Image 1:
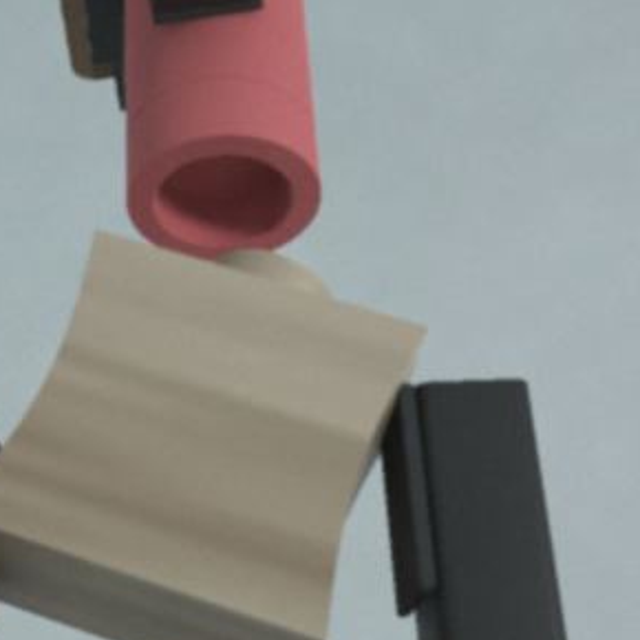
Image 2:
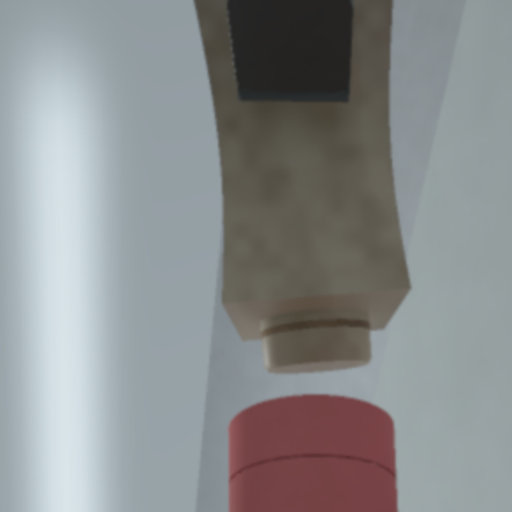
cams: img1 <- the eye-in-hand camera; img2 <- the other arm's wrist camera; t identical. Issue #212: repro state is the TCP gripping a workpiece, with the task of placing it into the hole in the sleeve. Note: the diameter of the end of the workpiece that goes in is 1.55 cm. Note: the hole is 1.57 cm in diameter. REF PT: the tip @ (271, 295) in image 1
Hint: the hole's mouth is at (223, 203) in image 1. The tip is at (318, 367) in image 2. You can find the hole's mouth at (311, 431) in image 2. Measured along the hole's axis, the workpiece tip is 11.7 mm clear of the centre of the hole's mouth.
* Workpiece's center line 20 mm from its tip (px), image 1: (210, 443)
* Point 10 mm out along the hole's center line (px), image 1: (227, 277)
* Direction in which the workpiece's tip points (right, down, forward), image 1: [0.34, -0.85, 0.40]
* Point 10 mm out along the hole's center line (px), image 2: (309, 362)
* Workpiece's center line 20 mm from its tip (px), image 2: (307, 217)
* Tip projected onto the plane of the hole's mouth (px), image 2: (320, 444)
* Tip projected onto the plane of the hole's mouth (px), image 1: (265, 209)
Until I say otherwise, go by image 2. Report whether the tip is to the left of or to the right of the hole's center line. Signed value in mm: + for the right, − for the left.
1.2
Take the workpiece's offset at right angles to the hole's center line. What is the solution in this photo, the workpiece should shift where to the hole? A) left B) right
A
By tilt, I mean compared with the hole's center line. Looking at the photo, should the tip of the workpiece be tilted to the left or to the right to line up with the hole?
To the left.
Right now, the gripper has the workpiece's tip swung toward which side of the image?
Right
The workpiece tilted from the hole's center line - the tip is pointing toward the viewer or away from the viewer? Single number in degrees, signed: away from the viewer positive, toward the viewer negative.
22
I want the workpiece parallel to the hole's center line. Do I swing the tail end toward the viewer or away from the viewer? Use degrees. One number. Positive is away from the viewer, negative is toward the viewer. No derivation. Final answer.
22
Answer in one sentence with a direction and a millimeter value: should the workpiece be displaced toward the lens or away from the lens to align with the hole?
It should be displaced 4.8 mm toward the lens.
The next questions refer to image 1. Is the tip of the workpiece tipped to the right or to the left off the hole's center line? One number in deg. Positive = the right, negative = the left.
22
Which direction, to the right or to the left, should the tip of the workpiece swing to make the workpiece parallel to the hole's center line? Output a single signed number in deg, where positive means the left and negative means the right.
22
